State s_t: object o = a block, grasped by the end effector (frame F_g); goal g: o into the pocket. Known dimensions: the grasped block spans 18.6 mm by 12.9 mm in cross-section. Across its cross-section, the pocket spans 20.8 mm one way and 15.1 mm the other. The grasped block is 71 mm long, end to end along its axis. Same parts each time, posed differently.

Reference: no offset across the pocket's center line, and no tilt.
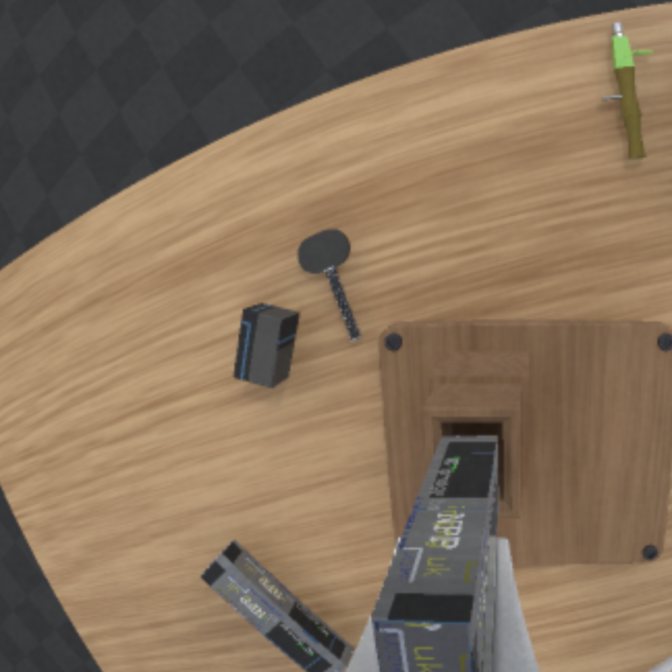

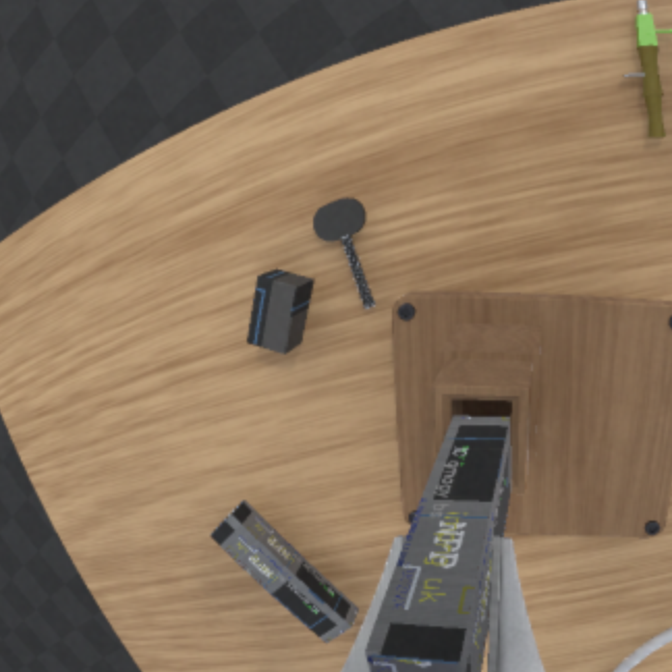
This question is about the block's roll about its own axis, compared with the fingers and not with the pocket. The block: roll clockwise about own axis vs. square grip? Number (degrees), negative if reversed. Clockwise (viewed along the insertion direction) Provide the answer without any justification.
0
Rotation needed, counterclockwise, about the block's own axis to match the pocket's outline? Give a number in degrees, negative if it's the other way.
-2
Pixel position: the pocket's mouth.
[480, 441]
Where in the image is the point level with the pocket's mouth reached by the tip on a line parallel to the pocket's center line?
[487, 435]
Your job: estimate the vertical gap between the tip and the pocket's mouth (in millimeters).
9.8 mm
